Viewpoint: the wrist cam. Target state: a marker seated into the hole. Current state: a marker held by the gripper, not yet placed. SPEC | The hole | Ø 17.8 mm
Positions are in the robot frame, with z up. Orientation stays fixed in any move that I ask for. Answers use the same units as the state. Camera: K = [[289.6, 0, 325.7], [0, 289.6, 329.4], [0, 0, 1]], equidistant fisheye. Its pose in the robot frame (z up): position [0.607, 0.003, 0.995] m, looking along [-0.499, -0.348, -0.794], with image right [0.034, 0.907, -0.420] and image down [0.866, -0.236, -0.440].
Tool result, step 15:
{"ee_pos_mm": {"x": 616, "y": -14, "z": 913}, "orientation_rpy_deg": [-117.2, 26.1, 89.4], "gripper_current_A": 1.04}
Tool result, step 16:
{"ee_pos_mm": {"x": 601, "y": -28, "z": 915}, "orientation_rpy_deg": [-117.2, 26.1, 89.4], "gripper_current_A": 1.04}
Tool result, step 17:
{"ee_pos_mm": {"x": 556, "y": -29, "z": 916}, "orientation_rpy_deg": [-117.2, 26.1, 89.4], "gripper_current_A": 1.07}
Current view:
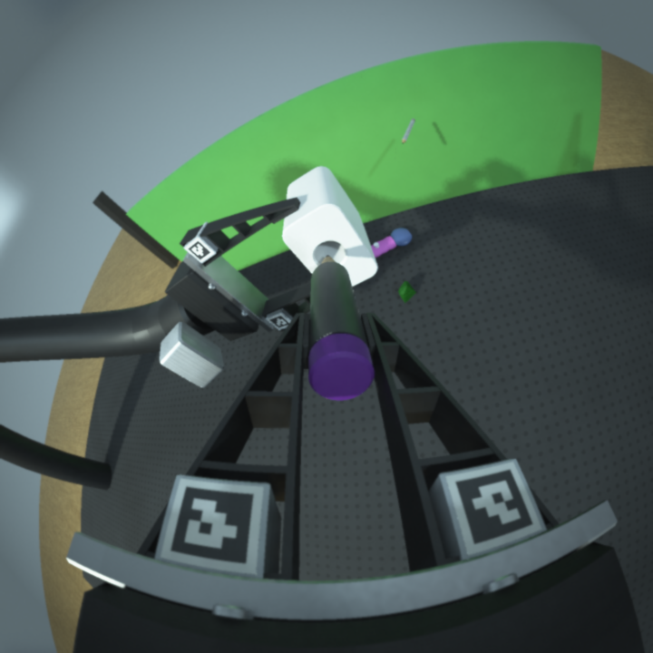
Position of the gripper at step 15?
{"x": 616, "y": -14, "z": 913}
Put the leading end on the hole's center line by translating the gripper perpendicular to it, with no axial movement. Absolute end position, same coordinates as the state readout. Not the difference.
{"x": 556, "y": -28, "z": 914}
